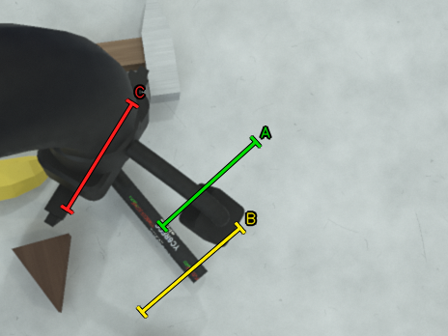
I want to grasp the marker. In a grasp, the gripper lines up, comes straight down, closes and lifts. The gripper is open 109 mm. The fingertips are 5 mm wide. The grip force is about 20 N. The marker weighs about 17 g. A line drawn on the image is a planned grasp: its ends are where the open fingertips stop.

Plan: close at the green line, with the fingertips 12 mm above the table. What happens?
A finger hits the marker on the way in.
